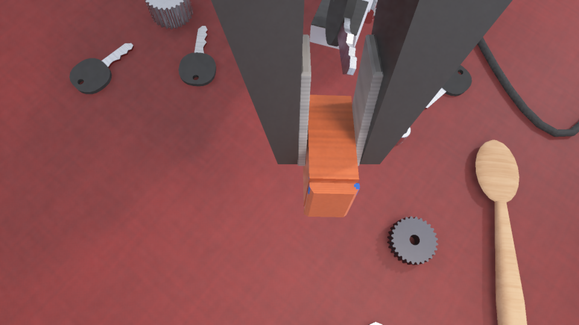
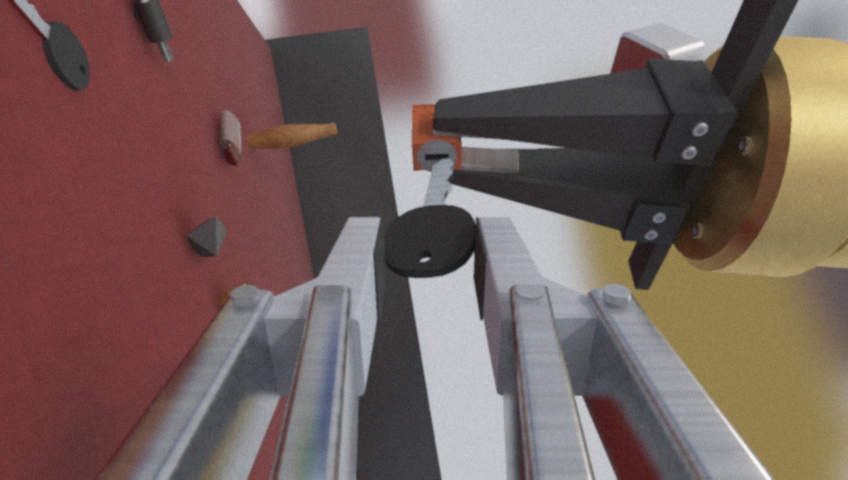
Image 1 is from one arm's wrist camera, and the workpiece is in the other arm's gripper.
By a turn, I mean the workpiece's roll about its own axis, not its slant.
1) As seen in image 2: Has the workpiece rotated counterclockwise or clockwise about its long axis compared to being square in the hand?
counterclockwise
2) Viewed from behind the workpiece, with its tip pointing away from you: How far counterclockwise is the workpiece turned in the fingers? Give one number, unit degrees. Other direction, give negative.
12
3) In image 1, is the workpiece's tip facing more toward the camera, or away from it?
toward
